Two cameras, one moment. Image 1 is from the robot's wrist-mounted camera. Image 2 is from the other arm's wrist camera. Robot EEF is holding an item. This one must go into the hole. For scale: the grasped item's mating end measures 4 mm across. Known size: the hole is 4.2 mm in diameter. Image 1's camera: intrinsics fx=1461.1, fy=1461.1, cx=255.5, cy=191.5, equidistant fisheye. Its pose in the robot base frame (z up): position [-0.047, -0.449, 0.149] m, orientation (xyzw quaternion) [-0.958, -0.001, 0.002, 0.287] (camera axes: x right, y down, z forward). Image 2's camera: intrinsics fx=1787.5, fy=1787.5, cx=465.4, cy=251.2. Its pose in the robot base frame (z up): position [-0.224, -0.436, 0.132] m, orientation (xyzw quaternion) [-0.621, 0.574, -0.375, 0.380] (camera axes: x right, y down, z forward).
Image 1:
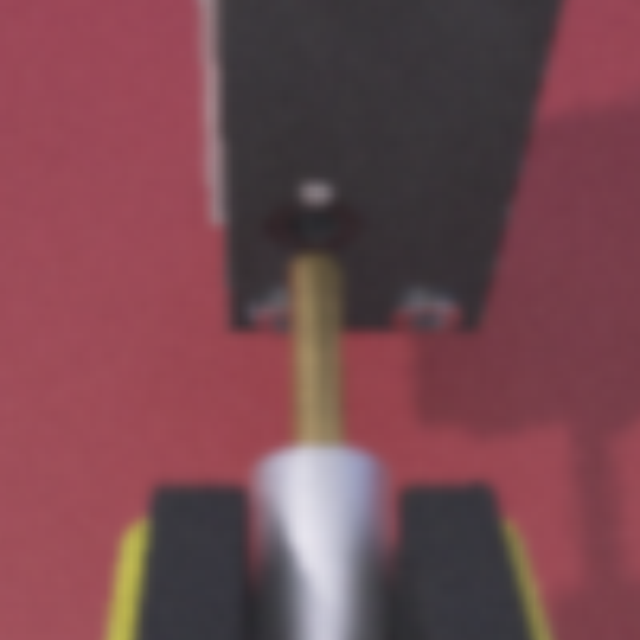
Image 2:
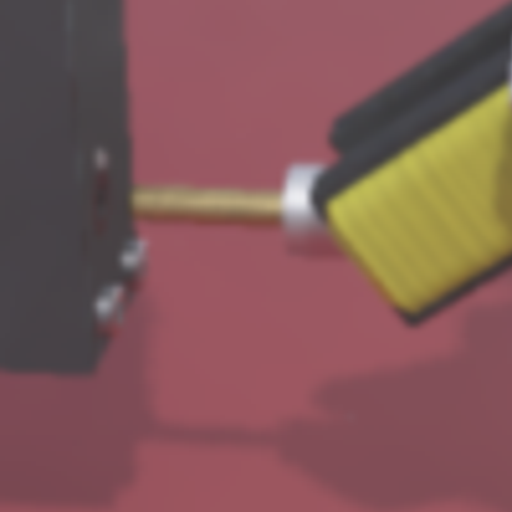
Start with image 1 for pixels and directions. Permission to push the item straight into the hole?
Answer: Yes. It's lined up and straight, so slide it straight in.
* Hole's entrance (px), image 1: [313, 225]
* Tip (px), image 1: [315, 262]
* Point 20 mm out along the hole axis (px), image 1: [318, 458]
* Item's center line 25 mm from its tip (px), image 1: [321, 566]
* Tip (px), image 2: [131, 202]
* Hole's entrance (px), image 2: [101, 201]
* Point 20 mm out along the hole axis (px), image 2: [278, 210]
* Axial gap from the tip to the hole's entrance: 3 mm
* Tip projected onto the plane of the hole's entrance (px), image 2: [101, 201]
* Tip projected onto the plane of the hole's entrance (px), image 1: [314, 225]
